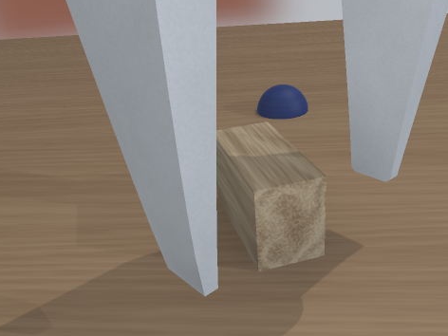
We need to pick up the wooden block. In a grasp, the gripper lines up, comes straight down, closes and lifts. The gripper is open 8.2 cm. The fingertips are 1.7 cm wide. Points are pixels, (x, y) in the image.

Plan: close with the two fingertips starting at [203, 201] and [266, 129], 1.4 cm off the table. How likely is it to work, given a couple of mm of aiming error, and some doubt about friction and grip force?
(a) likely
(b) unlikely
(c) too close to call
b
